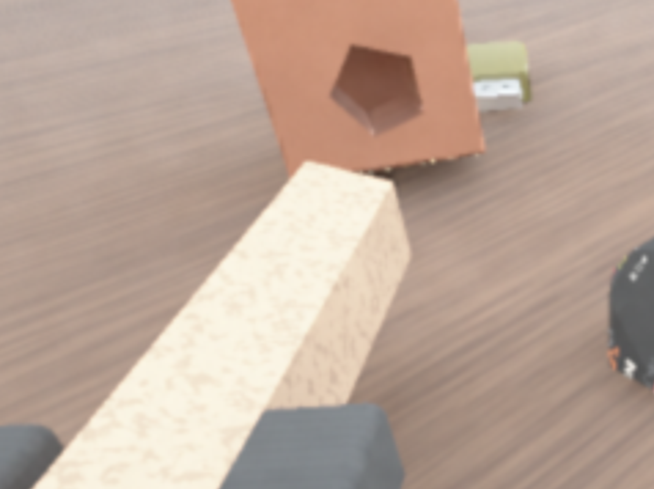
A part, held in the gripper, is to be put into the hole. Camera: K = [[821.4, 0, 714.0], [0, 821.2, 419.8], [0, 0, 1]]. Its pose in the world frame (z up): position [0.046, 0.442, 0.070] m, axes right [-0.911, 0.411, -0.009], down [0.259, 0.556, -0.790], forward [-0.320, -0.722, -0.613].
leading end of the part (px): (347, 222)
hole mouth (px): (378, 90)
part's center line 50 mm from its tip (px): (205, 450)
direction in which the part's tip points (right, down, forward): [-0.09, -0.61, 0.79]
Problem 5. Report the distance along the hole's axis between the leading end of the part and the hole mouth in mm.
Hard to tell from nearly end-on: probably 47 to 67 mm. A side view would help.
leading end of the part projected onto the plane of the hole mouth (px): (318, 97)
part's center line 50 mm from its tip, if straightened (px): (393, 422)
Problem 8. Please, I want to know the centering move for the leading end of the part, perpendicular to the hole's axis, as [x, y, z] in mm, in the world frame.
[-11.3, 0.0, -0.1]
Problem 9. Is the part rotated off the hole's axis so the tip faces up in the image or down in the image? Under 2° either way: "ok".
ok
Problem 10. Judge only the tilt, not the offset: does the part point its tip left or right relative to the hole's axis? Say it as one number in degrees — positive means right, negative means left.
18.9
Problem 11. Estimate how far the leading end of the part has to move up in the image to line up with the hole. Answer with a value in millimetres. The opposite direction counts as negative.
0.0
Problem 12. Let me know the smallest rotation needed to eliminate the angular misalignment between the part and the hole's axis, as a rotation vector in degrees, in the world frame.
[0, 0, 19]
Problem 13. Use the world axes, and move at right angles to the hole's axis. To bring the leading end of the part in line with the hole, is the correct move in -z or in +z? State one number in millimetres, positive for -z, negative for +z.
0.1
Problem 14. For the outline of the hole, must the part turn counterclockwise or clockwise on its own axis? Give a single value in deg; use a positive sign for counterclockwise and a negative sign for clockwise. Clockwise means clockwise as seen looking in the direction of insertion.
0.0
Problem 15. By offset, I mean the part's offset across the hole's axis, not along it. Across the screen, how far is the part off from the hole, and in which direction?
11.3 mm to the left
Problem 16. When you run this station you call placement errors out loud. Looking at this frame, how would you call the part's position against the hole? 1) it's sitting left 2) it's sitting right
1
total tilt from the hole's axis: 18.9°
